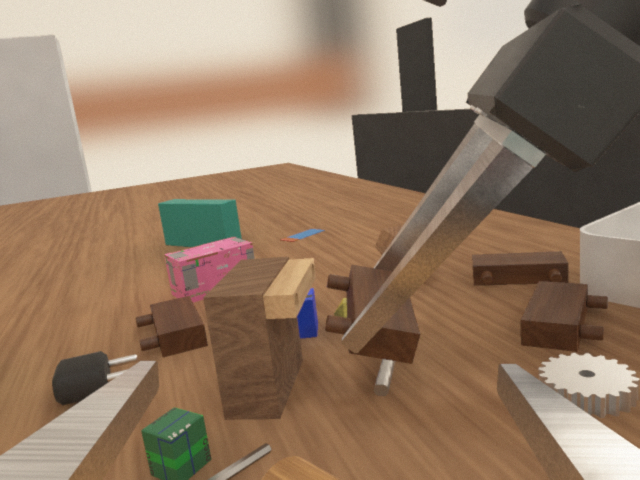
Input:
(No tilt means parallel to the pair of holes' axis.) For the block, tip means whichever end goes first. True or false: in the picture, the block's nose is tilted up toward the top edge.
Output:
True
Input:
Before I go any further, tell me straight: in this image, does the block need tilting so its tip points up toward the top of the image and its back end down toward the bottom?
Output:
No
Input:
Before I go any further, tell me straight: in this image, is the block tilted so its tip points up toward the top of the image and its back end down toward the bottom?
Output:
Yes
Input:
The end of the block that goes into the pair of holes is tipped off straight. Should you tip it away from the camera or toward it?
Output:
away
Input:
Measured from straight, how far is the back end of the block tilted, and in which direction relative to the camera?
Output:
14°, away from the camera
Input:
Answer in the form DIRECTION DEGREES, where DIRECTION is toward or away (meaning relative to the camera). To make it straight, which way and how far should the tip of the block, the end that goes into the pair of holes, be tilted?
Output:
away 14
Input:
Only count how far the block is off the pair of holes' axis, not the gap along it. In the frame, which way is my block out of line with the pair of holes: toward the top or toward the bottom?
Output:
bottom
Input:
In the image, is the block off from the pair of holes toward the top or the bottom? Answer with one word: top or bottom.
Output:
bottom
